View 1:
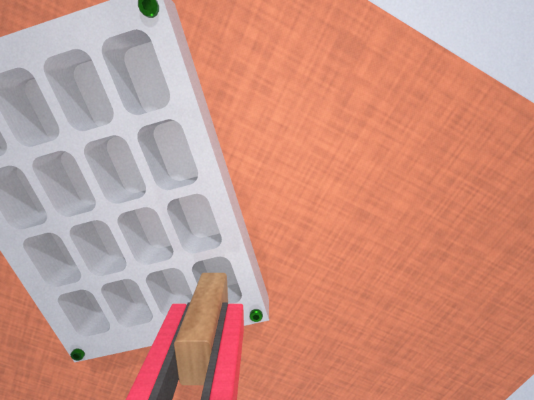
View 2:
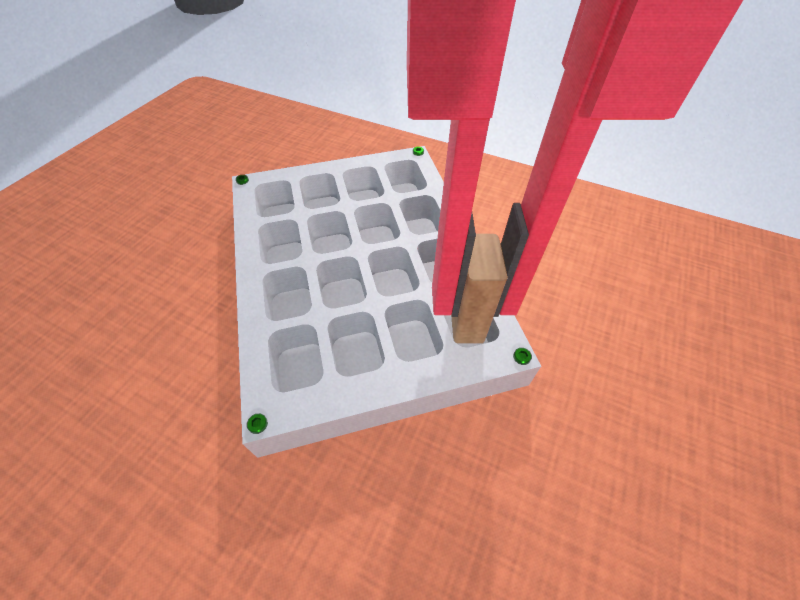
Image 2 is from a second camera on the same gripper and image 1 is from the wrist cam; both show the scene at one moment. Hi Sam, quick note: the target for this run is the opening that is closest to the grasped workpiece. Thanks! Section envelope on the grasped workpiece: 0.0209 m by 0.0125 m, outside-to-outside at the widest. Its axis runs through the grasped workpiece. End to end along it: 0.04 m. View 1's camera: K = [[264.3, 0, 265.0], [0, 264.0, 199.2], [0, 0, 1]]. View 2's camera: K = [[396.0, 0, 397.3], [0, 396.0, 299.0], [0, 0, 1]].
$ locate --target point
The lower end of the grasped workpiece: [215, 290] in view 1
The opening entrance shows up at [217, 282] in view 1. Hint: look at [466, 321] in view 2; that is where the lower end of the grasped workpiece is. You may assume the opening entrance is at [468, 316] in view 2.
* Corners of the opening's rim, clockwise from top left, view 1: [188, 263], [227, 254], [244, 301], [207, 309]
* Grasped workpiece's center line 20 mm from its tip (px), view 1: [206, 320]
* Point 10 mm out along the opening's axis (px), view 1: [213, 296]
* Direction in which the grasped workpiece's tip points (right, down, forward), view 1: [0.00, -0.32, 0.95]
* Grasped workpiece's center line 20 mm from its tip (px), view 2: [474, 292]
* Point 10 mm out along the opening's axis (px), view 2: [471, 302]
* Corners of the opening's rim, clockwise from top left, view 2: [435, 295], [477, 285], [503, 338], [457, 350]
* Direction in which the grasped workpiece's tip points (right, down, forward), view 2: [0.00, 0.59, 0.81]
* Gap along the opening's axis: 1.2 mm
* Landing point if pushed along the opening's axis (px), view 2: [466, 323]
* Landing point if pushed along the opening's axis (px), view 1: [215, 288]
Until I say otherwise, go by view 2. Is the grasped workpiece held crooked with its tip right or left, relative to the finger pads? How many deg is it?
0°
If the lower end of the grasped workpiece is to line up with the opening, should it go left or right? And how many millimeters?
0.0 mm
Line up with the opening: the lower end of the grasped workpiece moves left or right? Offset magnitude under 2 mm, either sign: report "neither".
neither
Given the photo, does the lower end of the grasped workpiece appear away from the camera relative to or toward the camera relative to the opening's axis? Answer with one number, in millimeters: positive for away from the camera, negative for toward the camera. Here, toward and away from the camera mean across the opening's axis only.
-3.7
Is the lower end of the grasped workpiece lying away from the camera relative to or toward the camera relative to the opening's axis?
Toward
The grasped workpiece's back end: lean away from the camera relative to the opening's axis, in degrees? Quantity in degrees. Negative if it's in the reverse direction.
0
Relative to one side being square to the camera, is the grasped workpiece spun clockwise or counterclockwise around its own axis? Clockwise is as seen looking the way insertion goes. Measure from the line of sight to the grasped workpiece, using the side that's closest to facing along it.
Counterclockwise
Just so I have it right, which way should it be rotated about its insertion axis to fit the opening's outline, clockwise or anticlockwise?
Anticlockwise
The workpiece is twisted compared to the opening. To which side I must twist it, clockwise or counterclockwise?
Counterclockwise
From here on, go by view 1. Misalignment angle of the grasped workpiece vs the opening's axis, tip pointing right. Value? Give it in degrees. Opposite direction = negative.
0
